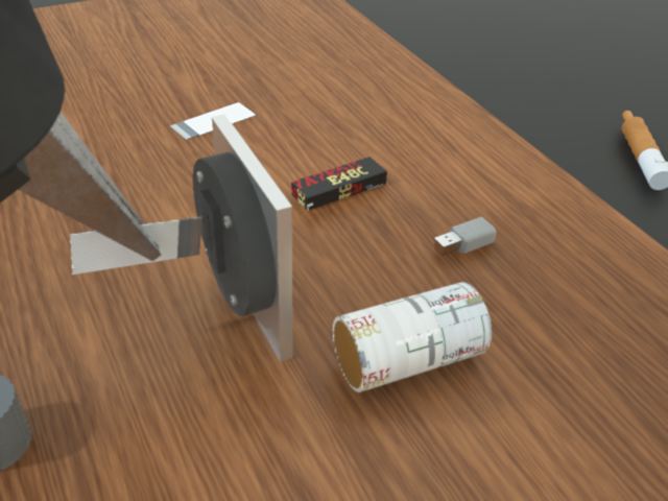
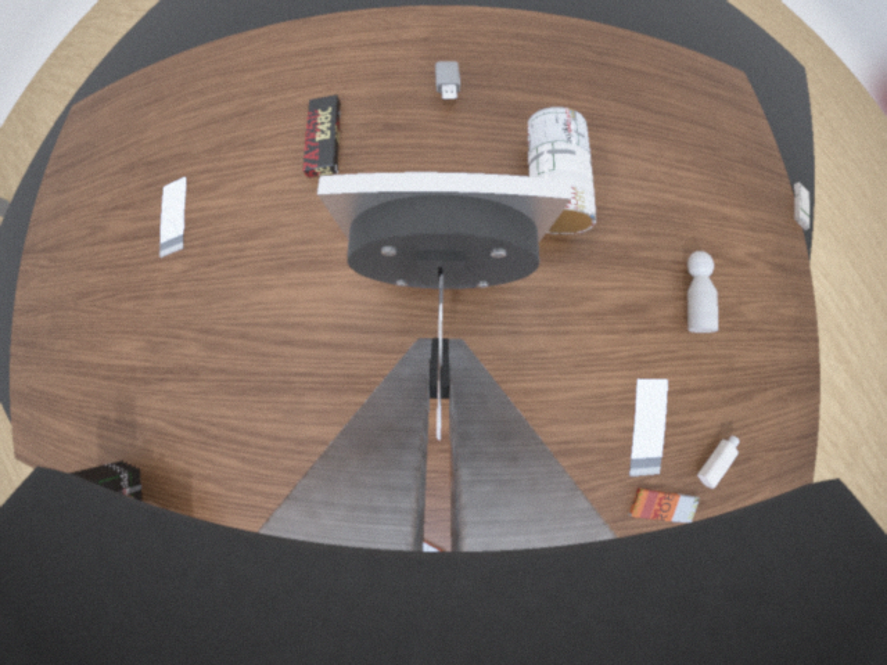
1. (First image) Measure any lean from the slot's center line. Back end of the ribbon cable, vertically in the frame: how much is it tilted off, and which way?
6°, up
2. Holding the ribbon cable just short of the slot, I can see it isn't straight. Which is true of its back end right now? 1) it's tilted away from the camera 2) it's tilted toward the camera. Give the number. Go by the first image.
2
